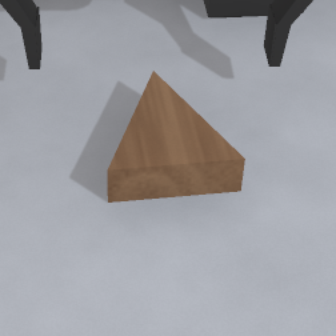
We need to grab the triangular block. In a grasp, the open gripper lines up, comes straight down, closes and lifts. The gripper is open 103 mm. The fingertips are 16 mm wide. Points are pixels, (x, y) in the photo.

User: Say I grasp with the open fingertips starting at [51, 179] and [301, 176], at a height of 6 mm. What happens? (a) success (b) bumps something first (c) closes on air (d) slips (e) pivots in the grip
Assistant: a
